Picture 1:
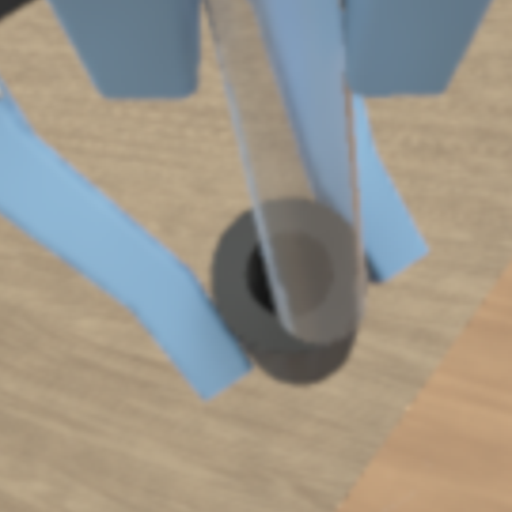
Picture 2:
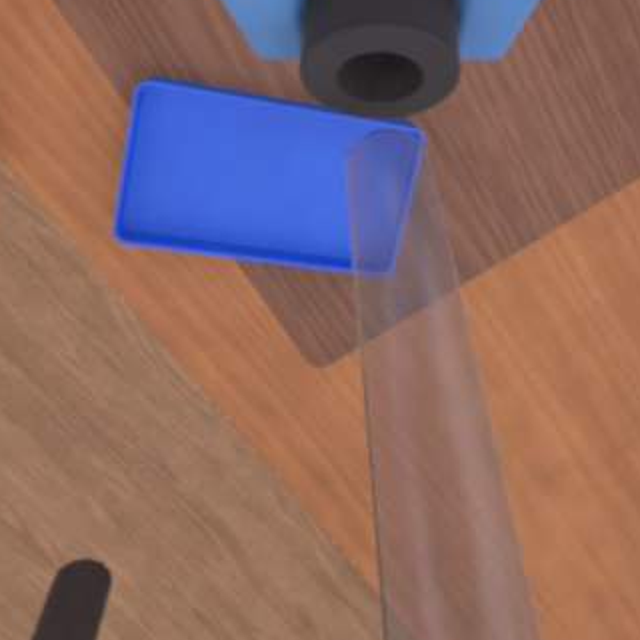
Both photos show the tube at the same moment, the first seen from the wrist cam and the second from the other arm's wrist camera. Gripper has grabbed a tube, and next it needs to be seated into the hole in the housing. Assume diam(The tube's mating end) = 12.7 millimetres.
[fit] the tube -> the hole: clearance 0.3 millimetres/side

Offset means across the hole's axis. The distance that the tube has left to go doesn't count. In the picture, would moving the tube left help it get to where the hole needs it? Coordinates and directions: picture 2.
Yes
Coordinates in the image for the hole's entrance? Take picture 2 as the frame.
(380, 78)
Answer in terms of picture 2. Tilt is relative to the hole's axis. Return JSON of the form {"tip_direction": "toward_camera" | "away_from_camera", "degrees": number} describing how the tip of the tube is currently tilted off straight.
{"tip_direction": "away_from_camera", "degrees": 16}
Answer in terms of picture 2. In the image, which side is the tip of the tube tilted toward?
Left
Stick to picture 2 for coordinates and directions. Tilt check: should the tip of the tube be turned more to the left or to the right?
right
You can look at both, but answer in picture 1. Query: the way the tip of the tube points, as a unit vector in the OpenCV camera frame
[0.09, 0.55, 0.83]
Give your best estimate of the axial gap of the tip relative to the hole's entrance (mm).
9.0
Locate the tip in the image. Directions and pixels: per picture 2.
(385, 156)
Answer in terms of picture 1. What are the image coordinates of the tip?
(322, 304)
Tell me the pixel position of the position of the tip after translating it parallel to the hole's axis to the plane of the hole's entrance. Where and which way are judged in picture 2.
(385, 105)
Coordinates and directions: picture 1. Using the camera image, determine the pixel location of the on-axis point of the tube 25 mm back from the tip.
(309, 221)
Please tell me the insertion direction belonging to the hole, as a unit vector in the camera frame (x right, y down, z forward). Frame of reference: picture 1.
[0.04, 0.29, 0.96]
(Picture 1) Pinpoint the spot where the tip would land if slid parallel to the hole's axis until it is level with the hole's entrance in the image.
(322, 312)
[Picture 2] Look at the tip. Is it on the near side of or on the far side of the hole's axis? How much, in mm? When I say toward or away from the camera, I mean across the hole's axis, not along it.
7.7 mm to the far side
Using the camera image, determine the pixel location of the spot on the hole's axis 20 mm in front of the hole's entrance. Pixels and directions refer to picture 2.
(380, 204)
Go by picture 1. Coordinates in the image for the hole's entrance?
(289, 273)
